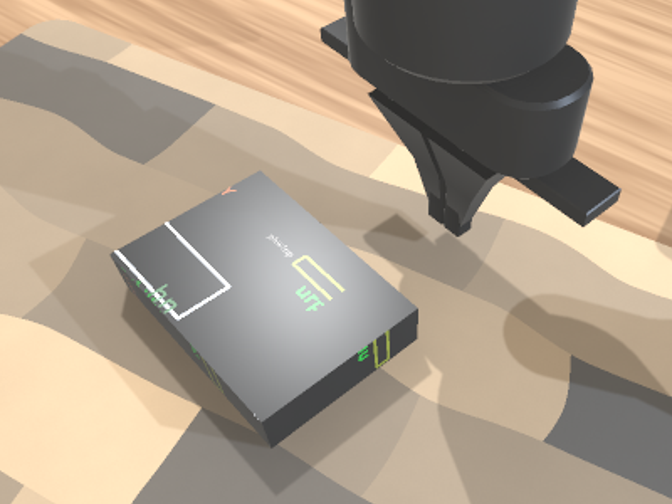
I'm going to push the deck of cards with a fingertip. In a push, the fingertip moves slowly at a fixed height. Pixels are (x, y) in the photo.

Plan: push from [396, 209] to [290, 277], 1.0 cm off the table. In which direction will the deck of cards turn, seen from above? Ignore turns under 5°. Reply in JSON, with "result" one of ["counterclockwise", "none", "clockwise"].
{"result": "none"}
